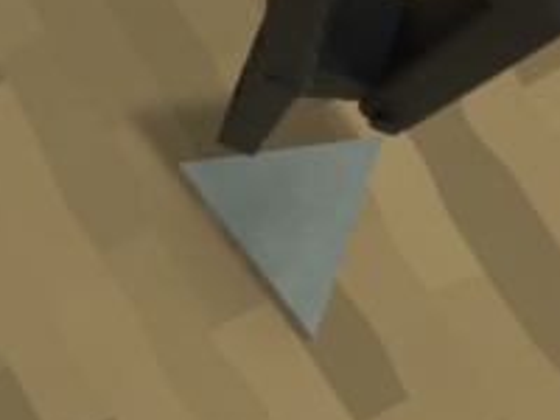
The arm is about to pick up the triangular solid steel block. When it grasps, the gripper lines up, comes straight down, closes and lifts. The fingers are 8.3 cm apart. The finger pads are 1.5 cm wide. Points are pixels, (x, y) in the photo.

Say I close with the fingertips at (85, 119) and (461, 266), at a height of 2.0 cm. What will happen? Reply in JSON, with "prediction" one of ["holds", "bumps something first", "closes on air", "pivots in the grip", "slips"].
{"prediction": "closes on air"}
